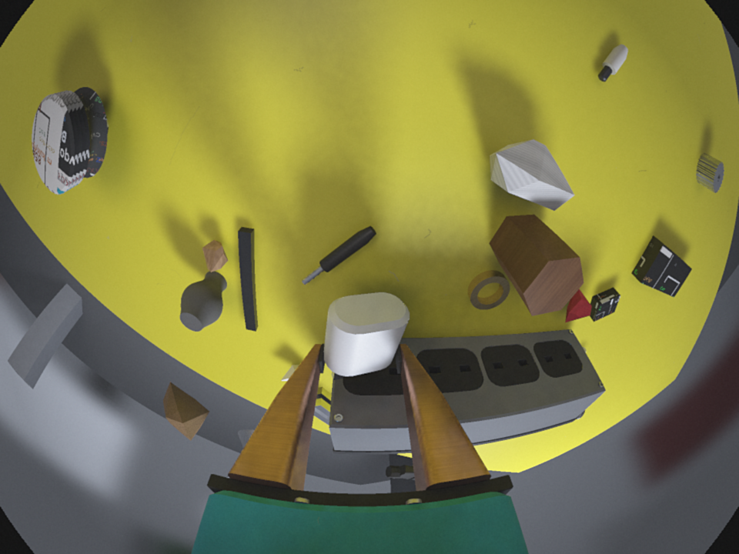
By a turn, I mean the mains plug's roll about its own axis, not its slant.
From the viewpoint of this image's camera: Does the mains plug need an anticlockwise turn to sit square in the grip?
No
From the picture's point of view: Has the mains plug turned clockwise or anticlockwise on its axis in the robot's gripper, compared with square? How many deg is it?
20° anticlockwise
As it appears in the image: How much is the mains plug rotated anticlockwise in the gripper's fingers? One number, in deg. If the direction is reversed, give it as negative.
+20
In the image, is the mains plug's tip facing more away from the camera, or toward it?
Away
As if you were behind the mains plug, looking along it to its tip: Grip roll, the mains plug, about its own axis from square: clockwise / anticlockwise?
Anticlockwise
